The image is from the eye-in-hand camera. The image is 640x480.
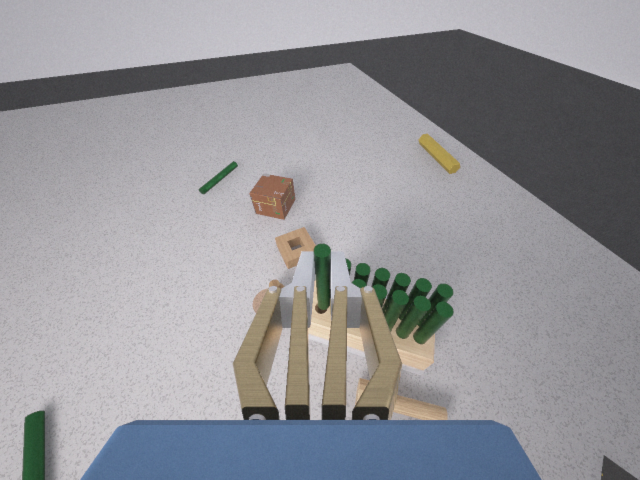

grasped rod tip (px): (323, 303)
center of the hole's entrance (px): (321, 307)
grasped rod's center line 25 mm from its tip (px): (323, 291)
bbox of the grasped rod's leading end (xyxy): [317, 298, 330, 309]
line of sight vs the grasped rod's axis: 24 deg
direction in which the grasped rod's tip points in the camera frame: [0.00, 0.63, 0.78]
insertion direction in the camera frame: [0.00, 0.63, 0.78]
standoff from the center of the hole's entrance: 8 mm
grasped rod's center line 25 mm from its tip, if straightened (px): (323, 291)
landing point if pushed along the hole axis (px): (323, 307)
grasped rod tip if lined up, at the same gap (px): (321, 304)
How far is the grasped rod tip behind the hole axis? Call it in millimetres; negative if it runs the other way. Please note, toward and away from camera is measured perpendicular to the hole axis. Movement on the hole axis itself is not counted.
0
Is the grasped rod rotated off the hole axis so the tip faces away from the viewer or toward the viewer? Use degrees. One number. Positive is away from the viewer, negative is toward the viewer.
0
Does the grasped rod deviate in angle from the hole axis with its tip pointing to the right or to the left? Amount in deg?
0 deg
